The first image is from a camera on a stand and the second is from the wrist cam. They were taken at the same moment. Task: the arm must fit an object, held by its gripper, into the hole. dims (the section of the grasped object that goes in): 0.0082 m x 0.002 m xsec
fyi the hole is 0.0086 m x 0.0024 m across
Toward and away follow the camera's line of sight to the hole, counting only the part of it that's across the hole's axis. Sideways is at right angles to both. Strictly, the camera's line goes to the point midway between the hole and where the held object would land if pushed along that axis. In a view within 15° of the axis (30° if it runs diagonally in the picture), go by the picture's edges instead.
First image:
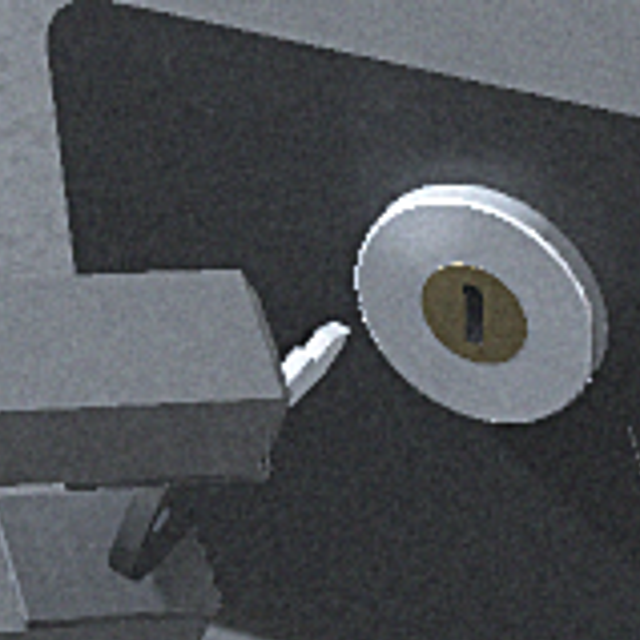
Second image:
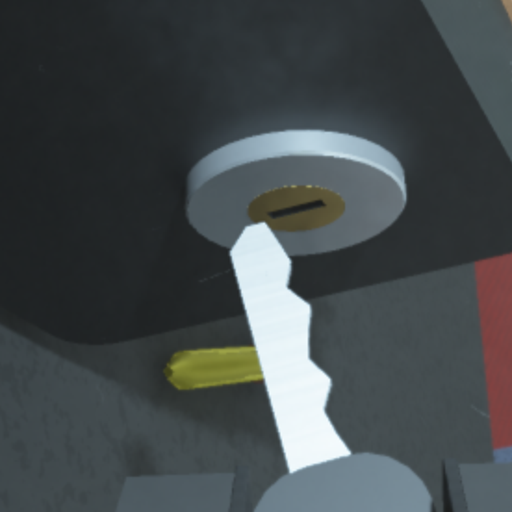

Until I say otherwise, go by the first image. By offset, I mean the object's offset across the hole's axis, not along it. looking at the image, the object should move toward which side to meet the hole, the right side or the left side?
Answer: the right side

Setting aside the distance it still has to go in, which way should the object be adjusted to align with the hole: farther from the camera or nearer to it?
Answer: Nearer

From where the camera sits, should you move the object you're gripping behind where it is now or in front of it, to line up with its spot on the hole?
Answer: In front

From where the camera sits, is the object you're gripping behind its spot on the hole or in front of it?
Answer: Behind

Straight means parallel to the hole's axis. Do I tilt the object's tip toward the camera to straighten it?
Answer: Yes.

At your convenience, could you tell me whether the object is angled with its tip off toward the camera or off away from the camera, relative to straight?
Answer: Away

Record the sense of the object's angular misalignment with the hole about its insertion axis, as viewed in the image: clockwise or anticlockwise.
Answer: clockwise

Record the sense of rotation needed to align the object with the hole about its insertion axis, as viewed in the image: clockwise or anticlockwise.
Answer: anticlockwise
